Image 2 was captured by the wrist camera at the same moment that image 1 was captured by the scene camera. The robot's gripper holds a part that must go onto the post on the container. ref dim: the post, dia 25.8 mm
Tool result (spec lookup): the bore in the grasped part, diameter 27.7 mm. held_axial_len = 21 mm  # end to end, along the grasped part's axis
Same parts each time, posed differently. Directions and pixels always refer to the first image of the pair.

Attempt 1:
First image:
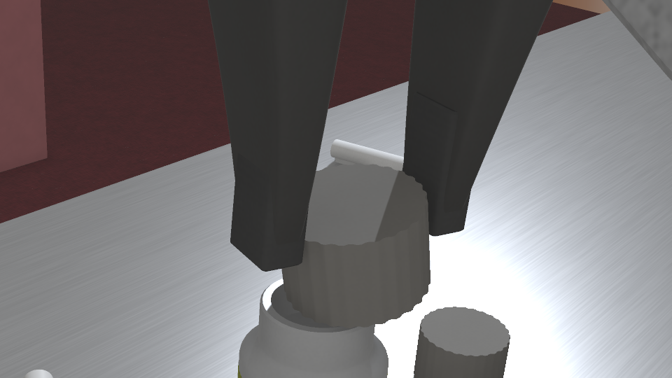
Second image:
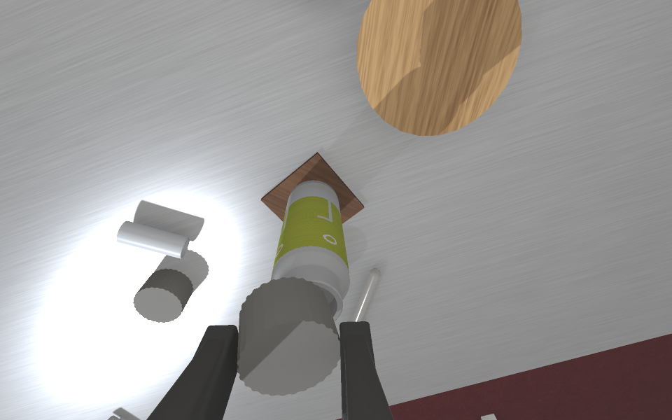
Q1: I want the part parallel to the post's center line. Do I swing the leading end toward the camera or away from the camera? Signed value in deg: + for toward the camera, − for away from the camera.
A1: 7.0
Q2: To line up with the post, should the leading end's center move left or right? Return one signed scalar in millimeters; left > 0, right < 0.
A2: 8
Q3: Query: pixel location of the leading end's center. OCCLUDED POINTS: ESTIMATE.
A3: [357, 281]
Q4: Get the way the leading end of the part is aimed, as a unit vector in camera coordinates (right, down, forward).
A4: [0.08, 0.85, 0.52]

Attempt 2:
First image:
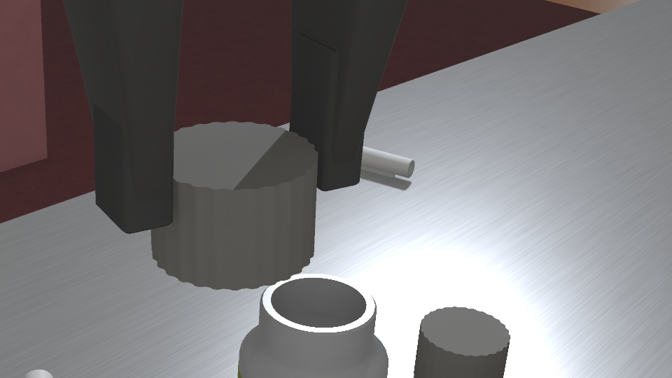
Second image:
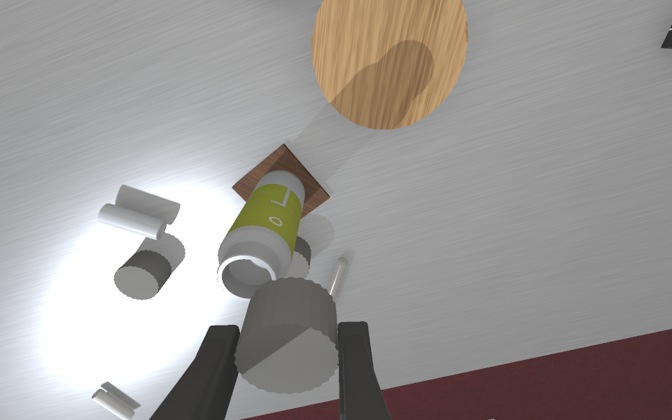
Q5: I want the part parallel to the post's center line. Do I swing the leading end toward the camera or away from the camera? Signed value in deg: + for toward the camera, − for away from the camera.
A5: 1.1
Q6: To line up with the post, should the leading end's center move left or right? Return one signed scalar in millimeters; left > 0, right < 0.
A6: -19
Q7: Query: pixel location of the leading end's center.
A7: [233, 247]
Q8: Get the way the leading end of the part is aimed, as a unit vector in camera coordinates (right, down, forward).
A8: [-0.04, 0.90, 0.44]

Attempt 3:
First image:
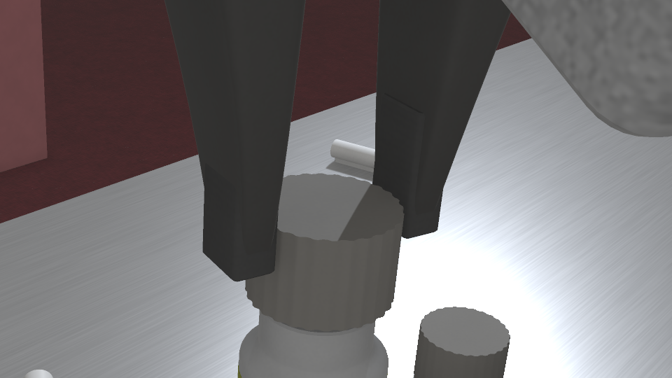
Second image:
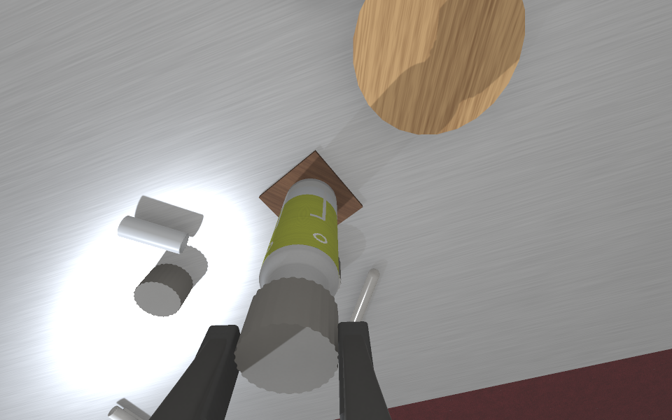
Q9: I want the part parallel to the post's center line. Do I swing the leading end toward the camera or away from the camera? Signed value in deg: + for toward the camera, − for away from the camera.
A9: 0.0
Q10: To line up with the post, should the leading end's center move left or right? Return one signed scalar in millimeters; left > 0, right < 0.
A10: 0
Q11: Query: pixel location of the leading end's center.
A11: [319, 290]
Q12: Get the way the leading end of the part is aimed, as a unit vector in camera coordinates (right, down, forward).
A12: [-0.08, 0.91, 0.42]
